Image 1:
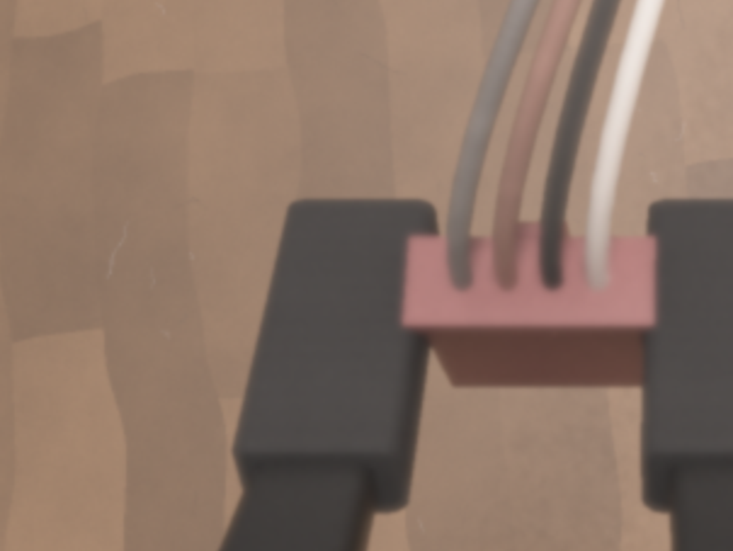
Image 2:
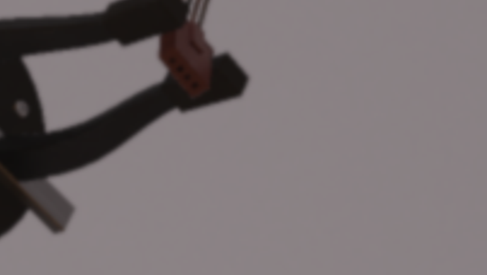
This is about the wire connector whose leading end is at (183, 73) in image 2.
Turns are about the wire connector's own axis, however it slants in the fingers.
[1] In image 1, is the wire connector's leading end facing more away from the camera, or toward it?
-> away

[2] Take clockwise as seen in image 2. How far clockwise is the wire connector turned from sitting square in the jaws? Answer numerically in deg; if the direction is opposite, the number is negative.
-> 0
